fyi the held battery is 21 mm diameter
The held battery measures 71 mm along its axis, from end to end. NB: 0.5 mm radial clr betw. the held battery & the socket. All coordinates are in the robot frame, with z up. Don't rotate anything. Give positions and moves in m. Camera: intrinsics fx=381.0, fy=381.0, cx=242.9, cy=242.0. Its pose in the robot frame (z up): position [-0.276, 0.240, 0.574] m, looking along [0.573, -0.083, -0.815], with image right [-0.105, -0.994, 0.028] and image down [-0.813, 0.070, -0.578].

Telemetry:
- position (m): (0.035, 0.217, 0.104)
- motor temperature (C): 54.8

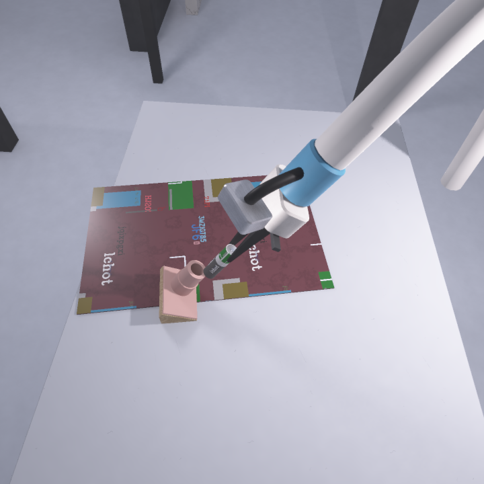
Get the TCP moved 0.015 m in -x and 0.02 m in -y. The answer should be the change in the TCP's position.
(-0.015, -0.020, 0.000)
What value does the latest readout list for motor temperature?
54.8 C
